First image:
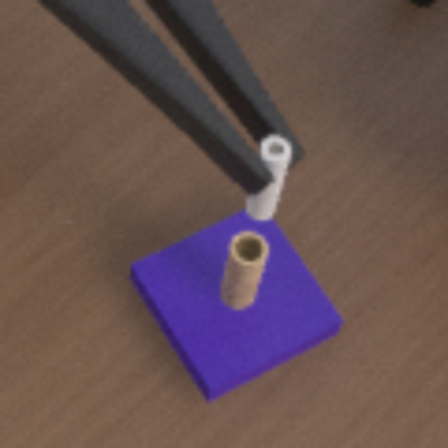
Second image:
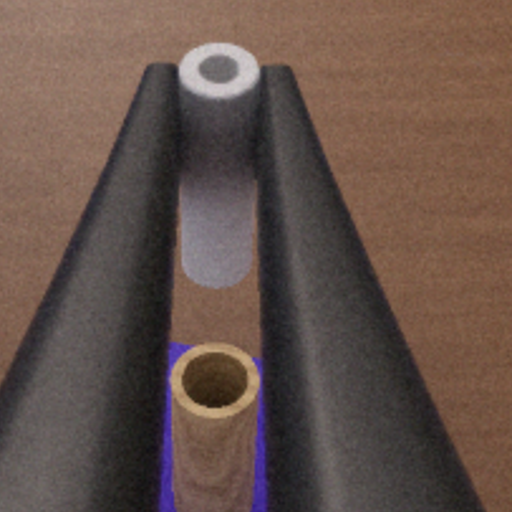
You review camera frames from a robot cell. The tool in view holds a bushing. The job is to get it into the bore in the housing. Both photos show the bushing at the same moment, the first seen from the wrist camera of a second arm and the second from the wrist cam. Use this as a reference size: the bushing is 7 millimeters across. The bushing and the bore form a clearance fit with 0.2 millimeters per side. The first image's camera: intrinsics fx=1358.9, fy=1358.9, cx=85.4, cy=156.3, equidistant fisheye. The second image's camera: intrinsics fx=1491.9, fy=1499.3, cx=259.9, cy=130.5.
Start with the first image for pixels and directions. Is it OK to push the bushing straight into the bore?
Yes. It's lined up and straight, so slide it straight in.
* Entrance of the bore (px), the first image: (249, 248)
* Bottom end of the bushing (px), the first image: (260, 207)
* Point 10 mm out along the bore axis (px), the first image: (254, 229)
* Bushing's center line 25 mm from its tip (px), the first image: (275, 151)
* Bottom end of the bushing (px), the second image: (216, 260)
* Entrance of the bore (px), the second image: (215, 379)
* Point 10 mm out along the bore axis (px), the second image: (215, 324)
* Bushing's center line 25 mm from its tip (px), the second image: (219, 79)
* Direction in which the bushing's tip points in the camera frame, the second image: [-0.03, 0.69, 0.73]
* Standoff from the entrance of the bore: 20.7 mm
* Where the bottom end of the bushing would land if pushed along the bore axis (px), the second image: (215, 379)
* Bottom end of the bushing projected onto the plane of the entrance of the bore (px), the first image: (249, 248)
